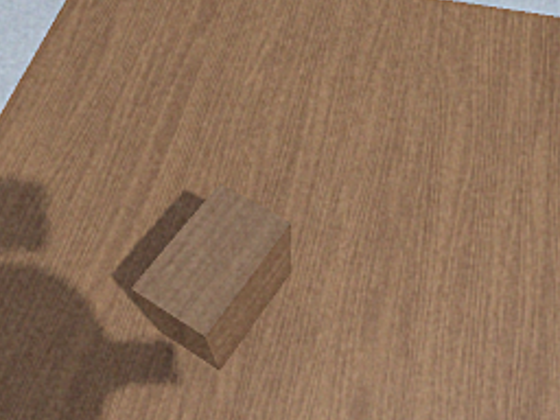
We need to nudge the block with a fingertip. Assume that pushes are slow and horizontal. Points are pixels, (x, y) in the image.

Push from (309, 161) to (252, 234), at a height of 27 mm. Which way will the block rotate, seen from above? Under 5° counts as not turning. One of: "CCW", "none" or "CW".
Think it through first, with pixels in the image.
In the image, it goes mostly down.
The center of mass is at (220, 279).
The push's line passes through the center of mass.
Pushing down, through the center of mass, slides it with almost no turn.
Answer: none
